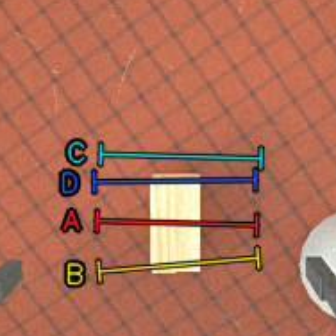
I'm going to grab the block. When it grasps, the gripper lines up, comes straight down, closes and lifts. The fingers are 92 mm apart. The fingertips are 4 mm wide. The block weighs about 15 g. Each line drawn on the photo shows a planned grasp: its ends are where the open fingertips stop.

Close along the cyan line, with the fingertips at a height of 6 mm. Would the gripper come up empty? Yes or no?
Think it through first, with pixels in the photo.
Open fingertips: (100, 154) and (260, 158)
Way in: clear.
Between the pads: nothing. They close 9 mm to the side of it.
Answer: Yes
